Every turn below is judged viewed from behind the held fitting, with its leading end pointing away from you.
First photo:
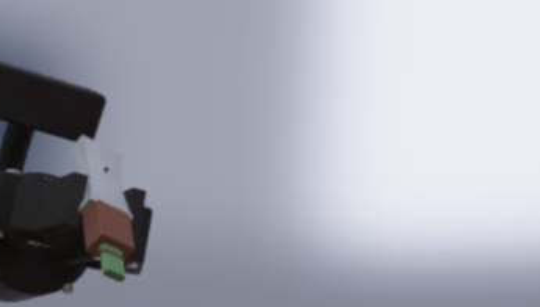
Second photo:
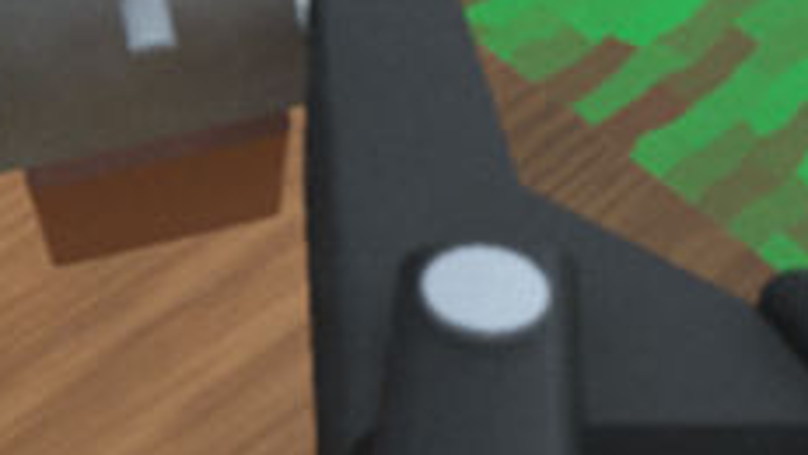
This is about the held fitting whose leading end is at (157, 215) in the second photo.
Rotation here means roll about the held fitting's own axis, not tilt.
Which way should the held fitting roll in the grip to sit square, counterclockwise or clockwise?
clockwise
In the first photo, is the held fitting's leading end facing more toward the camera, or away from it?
toward
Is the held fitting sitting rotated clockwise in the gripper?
no
